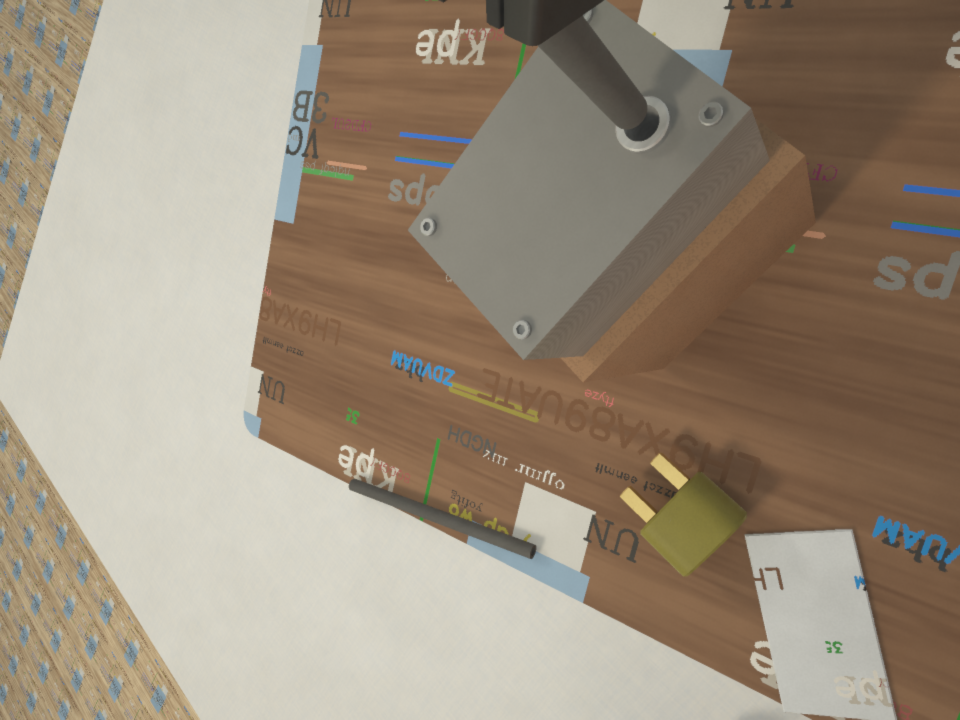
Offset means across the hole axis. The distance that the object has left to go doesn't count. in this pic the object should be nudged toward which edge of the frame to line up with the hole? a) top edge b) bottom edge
b
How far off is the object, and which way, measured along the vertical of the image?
0.7 mm toward the top
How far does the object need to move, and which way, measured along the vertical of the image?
0.7 mm toward the bottom
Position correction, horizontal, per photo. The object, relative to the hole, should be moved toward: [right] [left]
Right
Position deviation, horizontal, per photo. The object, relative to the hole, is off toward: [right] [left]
Left
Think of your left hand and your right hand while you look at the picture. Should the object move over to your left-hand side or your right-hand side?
It should move over to the right-hand side.
